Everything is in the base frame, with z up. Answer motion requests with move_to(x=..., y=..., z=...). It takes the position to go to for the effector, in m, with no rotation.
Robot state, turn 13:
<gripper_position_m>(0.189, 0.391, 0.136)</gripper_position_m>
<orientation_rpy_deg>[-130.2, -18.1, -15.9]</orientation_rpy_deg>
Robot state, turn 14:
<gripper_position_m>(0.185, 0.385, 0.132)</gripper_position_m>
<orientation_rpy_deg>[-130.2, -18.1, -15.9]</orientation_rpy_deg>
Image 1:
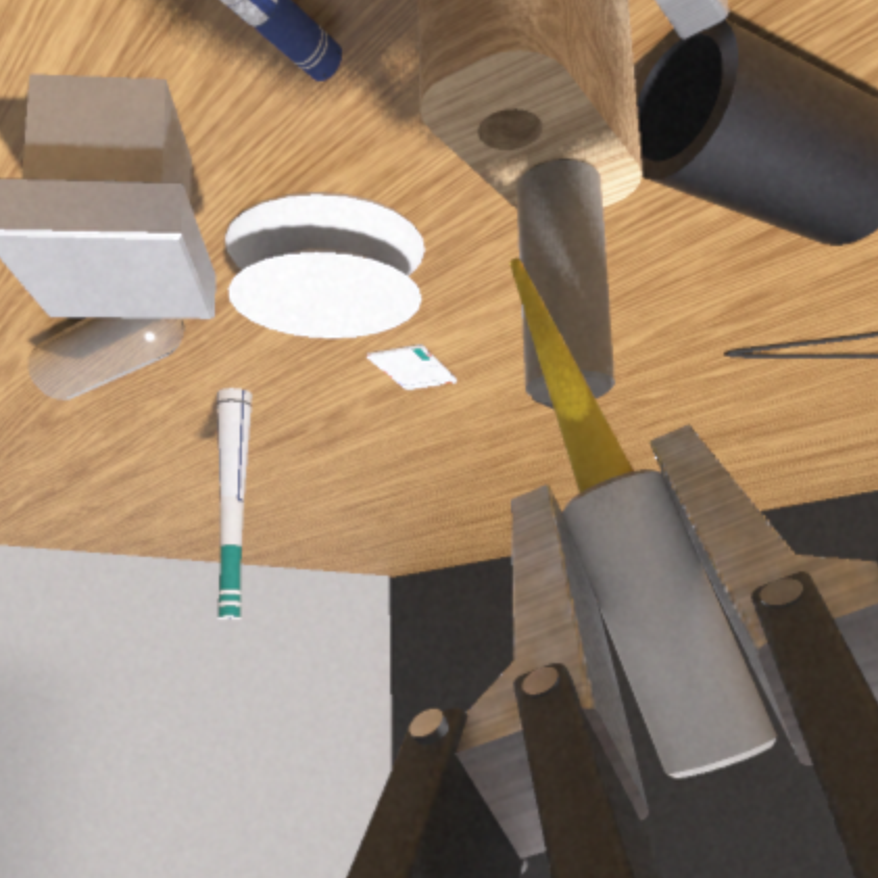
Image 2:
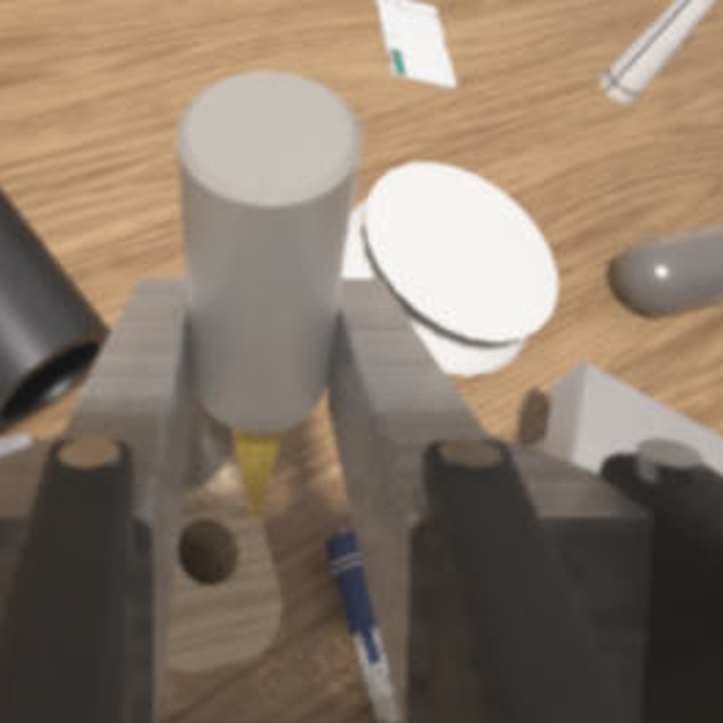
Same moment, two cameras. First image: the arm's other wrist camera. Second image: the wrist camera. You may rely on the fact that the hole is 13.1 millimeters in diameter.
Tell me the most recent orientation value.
[-130.2, -18.1, -15.9]
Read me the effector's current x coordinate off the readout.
0.185
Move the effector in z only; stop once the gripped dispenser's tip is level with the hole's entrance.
move_to(x=0.185, y=0.385, z=0.102)
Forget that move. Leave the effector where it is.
move_to(x=0.185, y=0.385, z=0.132)
